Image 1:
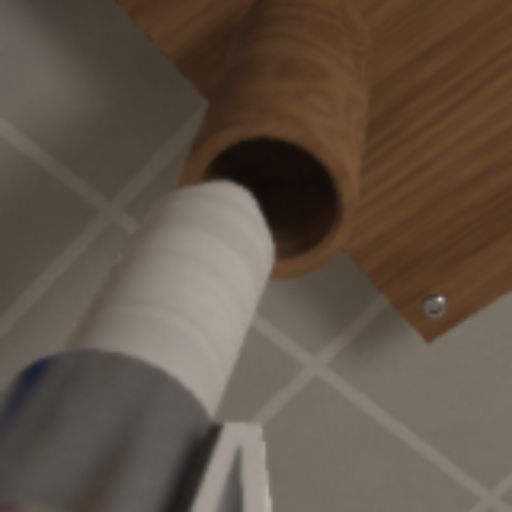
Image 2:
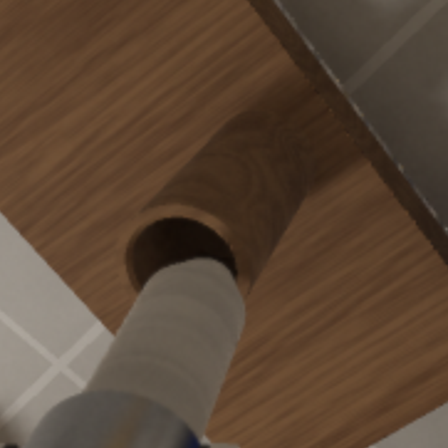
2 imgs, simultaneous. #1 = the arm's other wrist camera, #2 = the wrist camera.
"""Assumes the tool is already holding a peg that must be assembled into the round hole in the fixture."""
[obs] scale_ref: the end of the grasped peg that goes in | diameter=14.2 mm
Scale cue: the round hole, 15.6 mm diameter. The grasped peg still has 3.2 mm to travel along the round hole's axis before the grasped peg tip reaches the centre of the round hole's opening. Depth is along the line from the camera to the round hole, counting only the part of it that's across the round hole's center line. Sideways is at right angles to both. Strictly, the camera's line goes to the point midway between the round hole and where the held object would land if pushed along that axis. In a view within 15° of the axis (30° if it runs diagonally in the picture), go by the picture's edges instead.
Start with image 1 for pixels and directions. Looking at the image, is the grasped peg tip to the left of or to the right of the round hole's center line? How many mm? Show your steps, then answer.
Tip at (223, 213), round hole at (267, 204)
Gap along the axis ≈ 3.2 mm
Pushed straight in, it lands at (227, 200)
Its miss has a component of 39.4 px left
Scale that way ≈ 9.08 px/mm
Offset = 39.4 / 9.08 = 4.3 mm
Answer: left, 4.3 mm
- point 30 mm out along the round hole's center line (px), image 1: (232, 347)
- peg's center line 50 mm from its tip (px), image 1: (83, 493)
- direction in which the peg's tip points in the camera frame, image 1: [0.00, -0.46, 0.89]
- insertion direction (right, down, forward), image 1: [-0.07, -0.48, 0.87]
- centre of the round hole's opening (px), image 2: (182, 268)
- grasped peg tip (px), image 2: (206, 283)
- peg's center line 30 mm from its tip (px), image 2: (152, 395)
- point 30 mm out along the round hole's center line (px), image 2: (105, 370)
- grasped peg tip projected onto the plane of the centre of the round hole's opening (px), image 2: (212, 273)

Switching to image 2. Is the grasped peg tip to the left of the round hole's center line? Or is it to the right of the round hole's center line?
right
